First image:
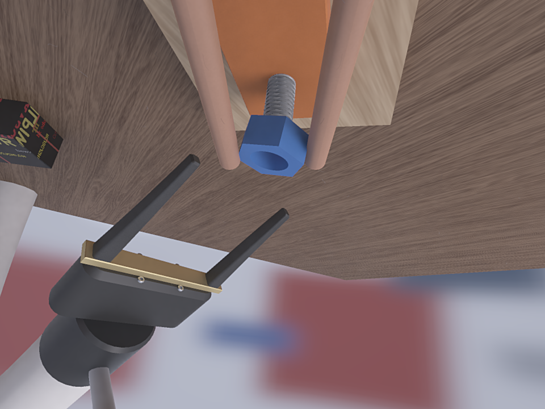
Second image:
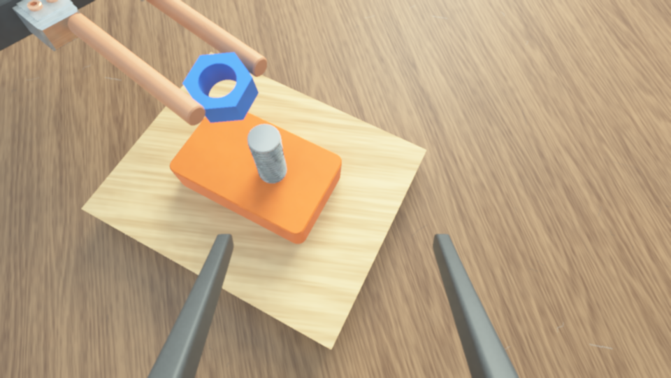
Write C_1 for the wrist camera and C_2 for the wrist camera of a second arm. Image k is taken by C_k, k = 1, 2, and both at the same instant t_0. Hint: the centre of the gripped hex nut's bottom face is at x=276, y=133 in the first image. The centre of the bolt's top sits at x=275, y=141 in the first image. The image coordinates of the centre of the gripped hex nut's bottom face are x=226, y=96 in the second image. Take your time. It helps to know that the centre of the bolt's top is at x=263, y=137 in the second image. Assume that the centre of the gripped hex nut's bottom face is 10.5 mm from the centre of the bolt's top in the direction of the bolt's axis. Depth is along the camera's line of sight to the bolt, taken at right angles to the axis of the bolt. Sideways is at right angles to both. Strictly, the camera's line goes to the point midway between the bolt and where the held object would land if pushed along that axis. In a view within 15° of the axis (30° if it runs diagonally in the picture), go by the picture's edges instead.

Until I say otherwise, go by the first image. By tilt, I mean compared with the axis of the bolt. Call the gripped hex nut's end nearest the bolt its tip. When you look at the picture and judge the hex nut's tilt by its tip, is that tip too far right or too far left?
The tip is too far right.
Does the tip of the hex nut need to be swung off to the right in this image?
No.
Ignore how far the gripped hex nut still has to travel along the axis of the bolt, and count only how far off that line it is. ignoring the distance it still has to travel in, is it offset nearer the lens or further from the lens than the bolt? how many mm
nearer the lens, 22.5 mm
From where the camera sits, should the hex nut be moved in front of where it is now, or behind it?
behind
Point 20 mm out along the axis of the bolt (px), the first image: x=271, y=176
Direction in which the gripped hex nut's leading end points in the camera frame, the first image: [0.23, -0.92, 0.31]
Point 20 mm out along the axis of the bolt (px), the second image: x=257, y=113
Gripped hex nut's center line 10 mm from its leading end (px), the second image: x=220, y=84
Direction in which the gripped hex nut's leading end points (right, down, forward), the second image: [0.02, 0.26, 0.97]
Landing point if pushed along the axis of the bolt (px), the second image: x=231, y=109
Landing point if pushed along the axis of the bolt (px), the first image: x=278, y=113
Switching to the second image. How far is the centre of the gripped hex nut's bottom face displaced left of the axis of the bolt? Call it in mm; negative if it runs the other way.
10.0
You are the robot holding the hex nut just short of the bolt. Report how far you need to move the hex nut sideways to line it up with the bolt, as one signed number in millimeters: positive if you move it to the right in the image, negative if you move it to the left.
+10.0 mm
